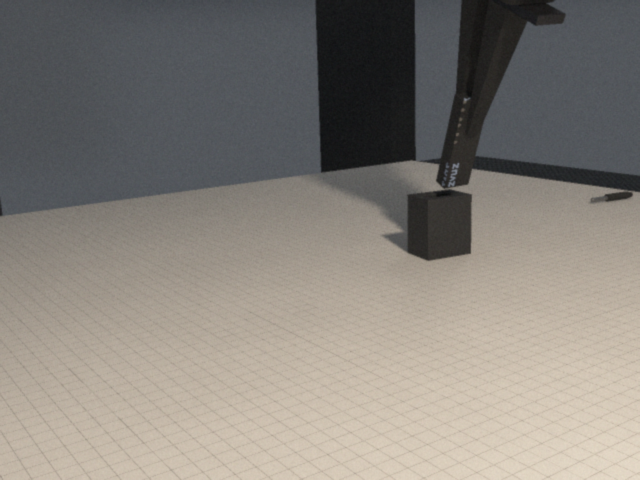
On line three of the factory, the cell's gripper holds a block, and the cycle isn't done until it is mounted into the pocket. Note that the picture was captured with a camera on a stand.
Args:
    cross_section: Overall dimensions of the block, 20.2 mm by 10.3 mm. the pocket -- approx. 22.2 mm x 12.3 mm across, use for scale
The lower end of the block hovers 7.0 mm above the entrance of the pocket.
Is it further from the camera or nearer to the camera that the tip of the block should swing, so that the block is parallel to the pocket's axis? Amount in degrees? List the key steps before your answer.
If it were straight, the block would be seen about 81° from end-on
It's seen about 61° from end-on
Its top leans 81 - 61 = 20° nearer to the camera, so its tip points further from the camera
Answer: Nearer, 20°
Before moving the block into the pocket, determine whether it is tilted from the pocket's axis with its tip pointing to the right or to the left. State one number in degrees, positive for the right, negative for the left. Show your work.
Tip at (452, 183)
50 mm back along its center line: (467, 117)
If it were straight, that would be at (452, 109)
The difference has a component of 14.3 px to the right
At about 1.53 px/mm, that's 14.3 / 1.53 = 9.3 mm
Its top leans asin(9.3 / 50) = 11° that way, so its tip points to the left
Answer: -11
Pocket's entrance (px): (439, 194)
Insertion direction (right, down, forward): [0.03, 0.97, 0.23]
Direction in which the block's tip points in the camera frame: [-0.10, 0.81, 0.57]
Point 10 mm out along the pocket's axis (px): (439, 179)
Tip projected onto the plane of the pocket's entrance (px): (451, 193)
